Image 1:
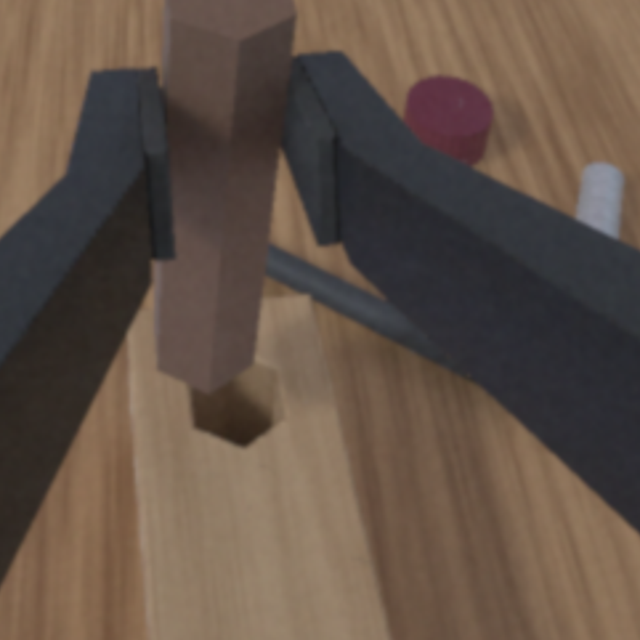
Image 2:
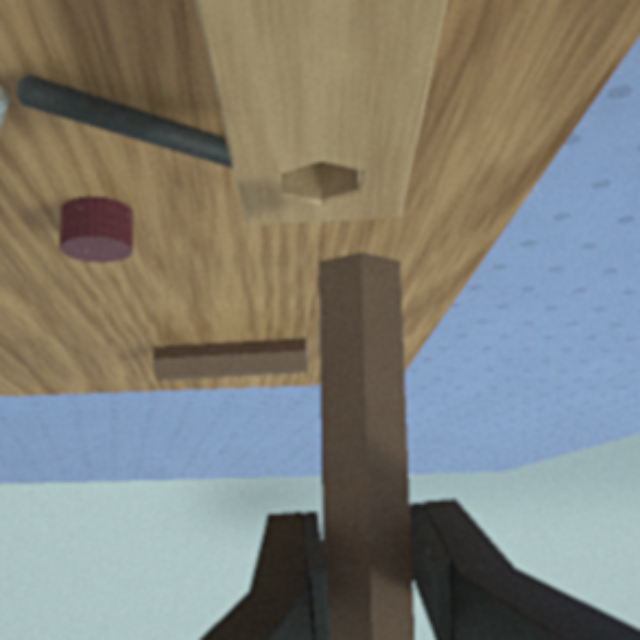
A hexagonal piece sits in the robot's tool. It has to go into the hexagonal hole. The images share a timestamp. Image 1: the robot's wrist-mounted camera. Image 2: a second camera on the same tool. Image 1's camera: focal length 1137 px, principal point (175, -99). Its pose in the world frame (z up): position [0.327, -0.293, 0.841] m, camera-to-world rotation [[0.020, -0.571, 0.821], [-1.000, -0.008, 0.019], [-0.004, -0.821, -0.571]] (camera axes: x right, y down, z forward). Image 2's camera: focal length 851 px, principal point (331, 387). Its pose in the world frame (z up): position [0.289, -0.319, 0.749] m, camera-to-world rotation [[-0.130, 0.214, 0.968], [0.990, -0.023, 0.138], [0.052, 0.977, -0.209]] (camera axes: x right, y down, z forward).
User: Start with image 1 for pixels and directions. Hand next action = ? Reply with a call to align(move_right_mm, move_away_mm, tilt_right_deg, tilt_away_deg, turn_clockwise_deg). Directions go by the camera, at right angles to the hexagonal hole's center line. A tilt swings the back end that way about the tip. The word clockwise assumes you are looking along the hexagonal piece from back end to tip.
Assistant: align(5.1, 2.4, -2, 1, -1)
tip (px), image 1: (202, 342)
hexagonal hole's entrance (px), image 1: (236, 396)
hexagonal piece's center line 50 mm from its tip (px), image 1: (222, 85)
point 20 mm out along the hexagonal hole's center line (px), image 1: (240, 314)
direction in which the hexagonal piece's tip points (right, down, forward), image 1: [-0.03, 0.81, 0.58]
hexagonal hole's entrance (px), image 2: (321, 184)
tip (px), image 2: (358, 269)
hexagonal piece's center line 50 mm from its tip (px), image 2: (366, 575)
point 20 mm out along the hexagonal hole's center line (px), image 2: (327, 294)
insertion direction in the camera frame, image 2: [-0.05, -0.98, 0.21]
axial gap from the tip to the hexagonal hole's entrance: 16.5 mm
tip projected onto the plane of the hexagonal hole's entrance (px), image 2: (352, 178)
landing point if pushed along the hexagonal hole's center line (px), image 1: (201, 409)
